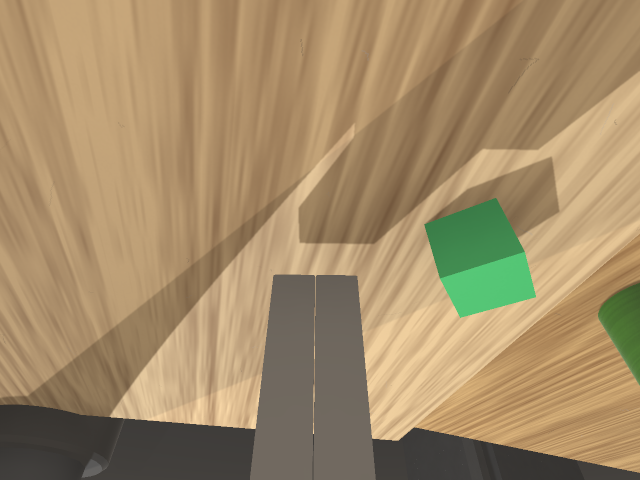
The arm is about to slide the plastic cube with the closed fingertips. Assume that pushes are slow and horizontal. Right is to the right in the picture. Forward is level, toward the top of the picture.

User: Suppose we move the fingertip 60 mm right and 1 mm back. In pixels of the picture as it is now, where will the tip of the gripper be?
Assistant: (500, 289)

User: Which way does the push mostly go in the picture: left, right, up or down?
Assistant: right

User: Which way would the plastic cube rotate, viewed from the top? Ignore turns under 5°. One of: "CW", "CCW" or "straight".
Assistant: CCW

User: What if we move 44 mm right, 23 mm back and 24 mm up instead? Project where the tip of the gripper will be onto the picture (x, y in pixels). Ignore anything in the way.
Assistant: (453, 393)

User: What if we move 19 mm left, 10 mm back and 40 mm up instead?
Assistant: (243, 431)

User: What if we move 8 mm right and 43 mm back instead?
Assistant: (336, 354)

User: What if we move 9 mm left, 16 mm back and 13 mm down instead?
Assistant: (293, 287)

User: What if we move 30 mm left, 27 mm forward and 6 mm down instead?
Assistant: (208, 212)
